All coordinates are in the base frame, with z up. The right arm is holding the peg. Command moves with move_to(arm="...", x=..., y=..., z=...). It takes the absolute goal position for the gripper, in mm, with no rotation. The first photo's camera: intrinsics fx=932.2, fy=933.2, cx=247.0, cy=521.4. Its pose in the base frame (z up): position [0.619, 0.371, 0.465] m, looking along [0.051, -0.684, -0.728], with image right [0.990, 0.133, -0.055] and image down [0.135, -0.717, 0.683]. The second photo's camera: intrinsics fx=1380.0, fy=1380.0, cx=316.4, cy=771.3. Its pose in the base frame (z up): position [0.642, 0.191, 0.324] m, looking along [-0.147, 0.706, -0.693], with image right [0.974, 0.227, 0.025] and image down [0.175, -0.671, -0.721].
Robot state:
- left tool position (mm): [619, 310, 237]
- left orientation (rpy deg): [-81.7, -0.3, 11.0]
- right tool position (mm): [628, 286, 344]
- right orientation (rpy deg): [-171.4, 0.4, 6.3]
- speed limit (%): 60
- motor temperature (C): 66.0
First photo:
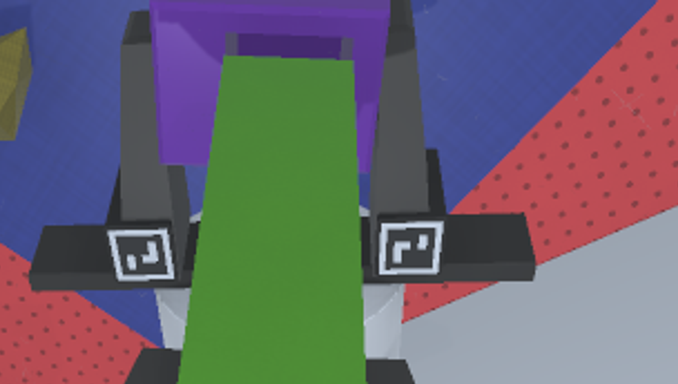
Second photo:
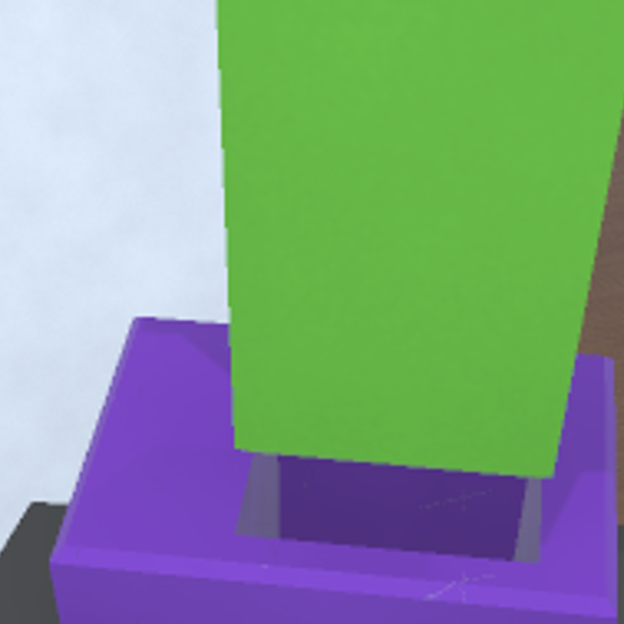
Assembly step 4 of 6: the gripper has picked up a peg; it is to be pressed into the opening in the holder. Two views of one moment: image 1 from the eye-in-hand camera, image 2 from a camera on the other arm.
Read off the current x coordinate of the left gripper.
619

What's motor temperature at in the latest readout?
66.0 C

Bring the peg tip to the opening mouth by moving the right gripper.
move_to(arm="right", x=628, y=287, z=336)
